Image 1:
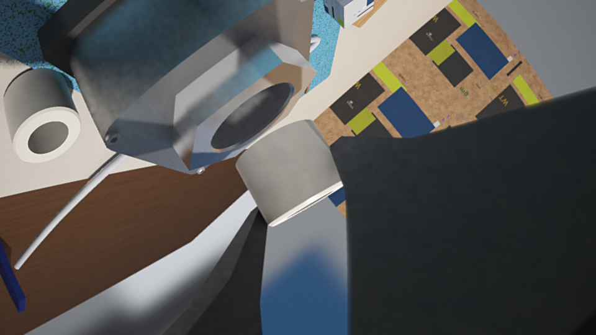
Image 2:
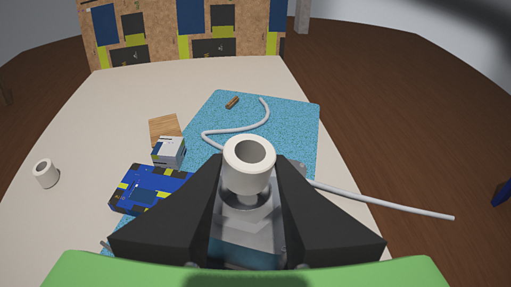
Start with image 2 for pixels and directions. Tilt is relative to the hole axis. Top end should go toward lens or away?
away

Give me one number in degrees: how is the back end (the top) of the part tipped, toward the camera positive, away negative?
+6°

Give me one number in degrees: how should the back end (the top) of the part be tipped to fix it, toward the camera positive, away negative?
-6°

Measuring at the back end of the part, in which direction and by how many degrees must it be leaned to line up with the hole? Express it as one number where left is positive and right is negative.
+7°
